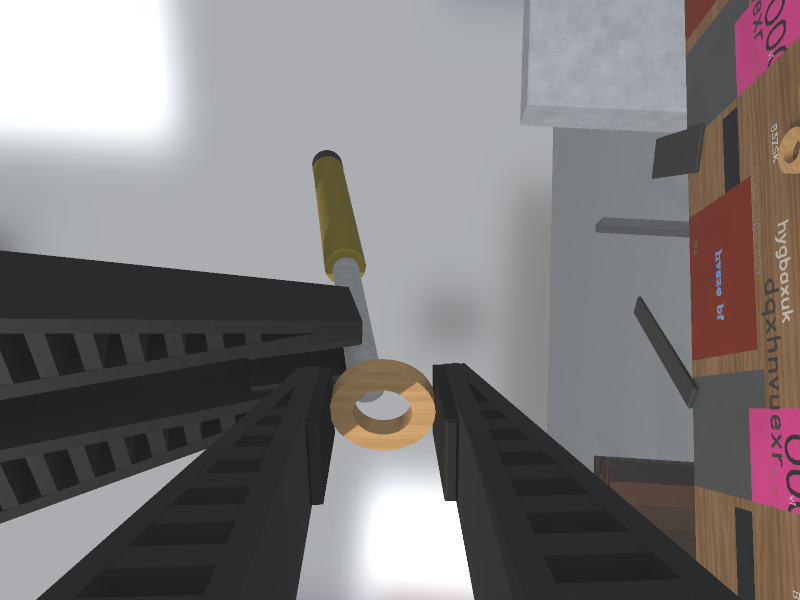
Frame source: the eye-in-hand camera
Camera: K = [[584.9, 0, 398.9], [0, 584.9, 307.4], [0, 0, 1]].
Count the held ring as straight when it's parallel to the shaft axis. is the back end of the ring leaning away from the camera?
no

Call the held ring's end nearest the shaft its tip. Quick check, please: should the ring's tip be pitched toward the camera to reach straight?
Yes

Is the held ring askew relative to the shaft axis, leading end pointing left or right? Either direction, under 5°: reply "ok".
Right

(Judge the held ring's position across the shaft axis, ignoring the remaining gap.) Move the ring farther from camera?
Yes

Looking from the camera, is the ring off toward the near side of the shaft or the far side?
Near side

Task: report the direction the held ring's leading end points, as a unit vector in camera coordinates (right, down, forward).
[0.01, -0.54, 0.84]

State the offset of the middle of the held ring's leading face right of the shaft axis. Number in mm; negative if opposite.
3.1

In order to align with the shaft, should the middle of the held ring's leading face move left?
Yes

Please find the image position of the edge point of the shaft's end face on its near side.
[365, 380]

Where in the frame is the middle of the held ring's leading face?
[383, 398]

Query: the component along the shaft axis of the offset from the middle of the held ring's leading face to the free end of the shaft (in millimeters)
8.2 mm

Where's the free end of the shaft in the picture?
[367, 391]

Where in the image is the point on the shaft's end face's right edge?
[381, 388]

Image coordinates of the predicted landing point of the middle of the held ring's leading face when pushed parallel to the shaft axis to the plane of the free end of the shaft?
[378, 374]

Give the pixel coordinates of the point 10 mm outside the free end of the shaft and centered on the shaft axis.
[372, 422]

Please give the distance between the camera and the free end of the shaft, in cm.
13.5 cm

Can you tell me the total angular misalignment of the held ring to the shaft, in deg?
10°
